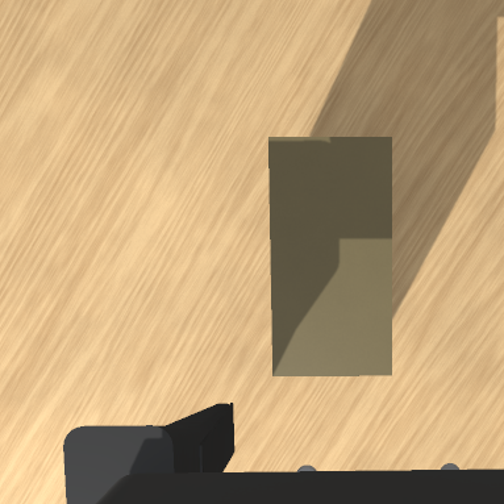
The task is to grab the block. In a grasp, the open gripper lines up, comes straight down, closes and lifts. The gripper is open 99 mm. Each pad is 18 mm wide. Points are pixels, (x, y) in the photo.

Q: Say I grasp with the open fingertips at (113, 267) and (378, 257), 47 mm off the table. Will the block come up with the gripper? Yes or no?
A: No
